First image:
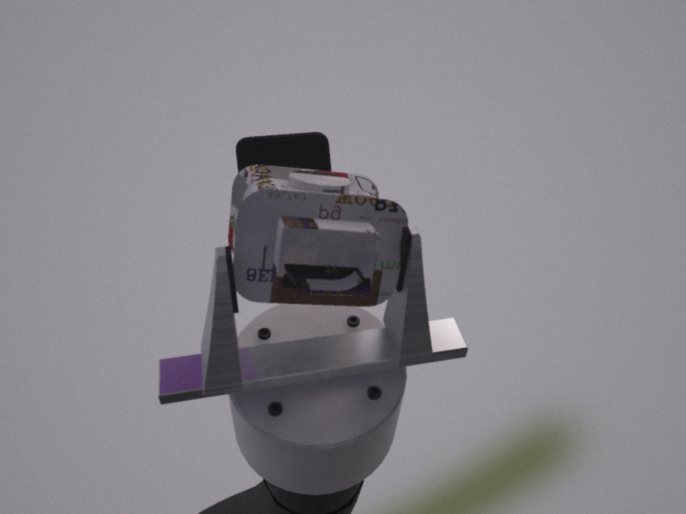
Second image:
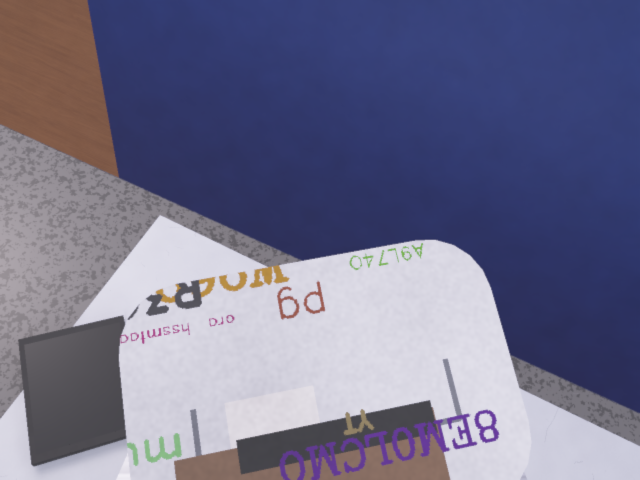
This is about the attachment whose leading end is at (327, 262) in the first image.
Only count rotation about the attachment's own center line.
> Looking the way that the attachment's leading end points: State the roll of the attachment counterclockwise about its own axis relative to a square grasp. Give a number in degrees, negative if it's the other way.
+10.7

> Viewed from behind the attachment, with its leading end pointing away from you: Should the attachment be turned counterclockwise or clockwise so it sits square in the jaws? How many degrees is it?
10.7° clockwise

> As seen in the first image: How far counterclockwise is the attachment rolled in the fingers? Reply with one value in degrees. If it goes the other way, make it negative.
-10.7

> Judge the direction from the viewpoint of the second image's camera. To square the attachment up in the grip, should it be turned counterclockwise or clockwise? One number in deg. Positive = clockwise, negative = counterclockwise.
+10.7
